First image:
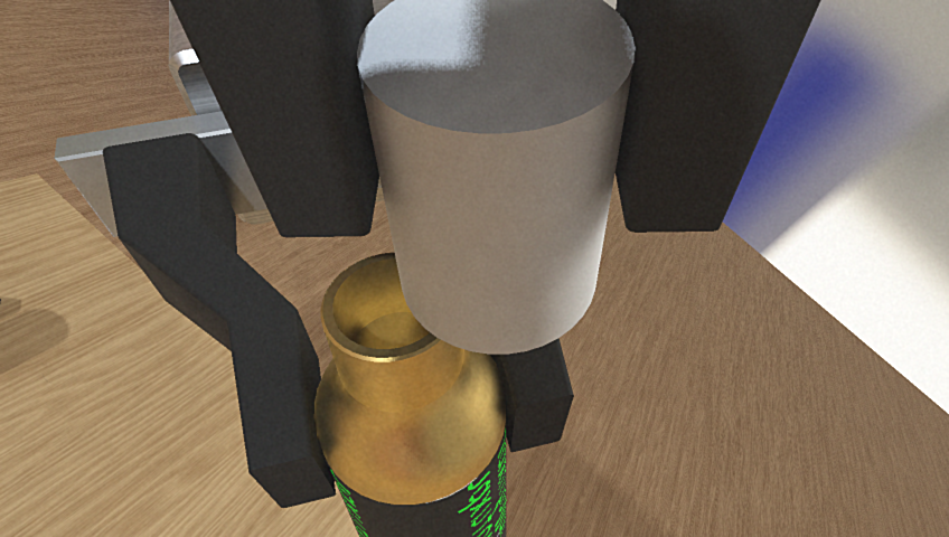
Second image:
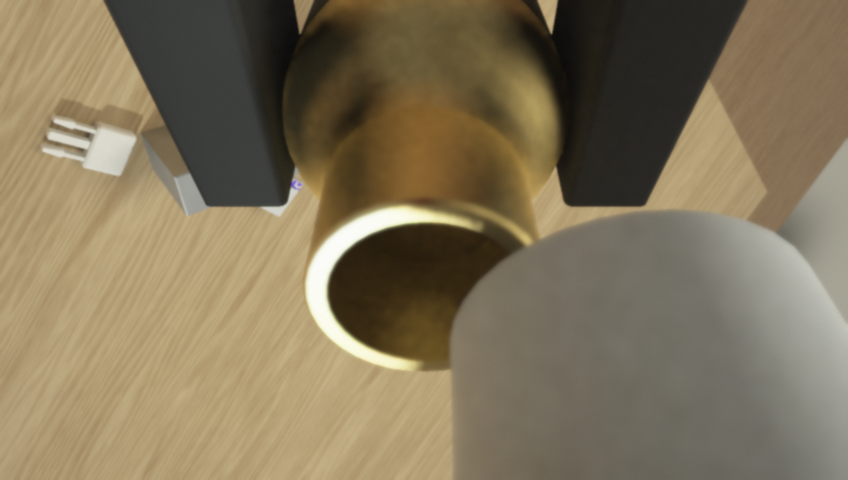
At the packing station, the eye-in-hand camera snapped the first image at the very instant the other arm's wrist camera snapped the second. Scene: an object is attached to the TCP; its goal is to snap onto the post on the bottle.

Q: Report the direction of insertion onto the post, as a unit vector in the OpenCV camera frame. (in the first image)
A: [0.03, 0.67, 0.74]
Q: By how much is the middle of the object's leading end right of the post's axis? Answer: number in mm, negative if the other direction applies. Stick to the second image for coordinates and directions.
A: 13
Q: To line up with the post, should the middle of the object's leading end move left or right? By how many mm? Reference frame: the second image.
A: 13 mm left
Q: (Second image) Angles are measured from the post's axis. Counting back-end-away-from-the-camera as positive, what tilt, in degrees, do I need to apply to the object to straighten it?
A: -2 degrees
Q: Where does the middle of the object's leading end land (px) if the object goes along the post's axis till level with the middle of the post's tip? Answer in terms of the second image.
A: (615, 309)
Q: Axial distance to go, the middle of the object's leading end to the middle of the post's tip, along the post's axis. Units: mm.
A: 3 mm
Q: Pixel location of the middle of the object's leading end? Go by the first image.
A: (498, 271)
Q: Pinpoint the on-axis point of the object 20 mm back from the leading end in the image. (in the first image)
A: (496, 148)
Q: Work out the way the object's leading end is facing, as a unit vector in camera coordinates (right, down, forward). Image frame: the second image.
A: [0.01, -0.68, 0.74]
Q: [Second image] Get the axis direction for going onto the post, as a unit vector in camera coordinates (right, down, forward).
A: [0.00, -0.64, 0.77]
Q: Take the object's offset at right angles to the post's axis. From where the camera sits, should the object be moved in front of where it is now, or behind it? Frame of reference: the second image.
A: in front
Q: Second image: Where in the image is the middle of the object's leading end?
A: (624, 339)
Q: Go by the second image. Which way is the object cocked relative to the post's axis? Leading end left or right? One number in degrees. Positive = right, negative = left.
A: 1
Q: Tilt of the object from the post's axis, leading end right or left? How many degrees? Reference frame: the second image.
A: 1° right
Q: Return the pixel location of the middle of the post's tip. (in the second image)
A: (425, 298)
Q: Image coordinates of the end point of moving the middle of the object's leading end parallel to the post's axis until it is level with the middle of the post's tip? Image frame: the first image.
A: (498, 285)
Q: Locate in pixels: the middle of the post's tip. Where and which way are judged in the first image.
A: (390, 301)
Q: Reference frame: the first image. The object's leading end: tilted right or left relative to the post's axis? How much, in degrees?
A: 0°
